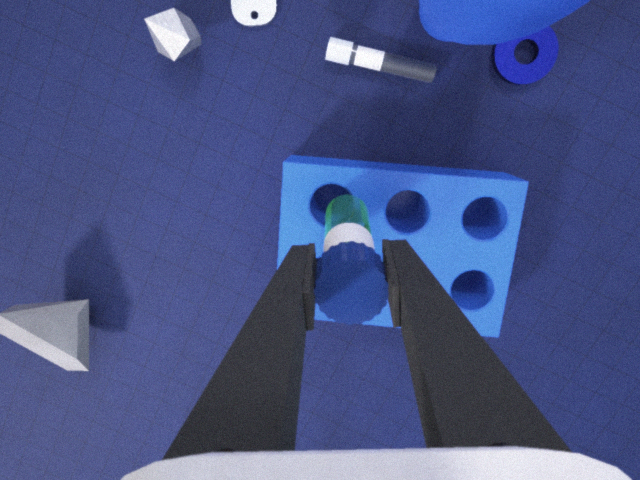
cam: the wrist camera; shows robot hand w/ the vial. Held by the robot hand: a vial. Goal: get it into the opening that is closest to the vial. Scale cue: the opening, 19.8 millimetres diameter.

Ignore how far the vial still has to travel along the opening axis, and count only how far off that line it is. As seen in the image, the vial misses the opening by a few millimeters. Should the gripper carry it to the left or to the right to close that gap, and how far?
To the left, 6.9 mm
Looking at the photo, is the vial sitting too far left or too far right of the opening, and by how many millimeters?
Too far right, 6.9 mm
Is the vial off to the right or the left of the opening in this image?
The right
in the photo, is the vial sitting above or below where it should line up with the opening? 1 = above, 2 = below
2
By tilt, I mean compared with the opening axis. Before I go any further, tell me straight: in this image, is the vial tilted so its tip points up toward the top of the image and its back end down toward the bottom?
Yes
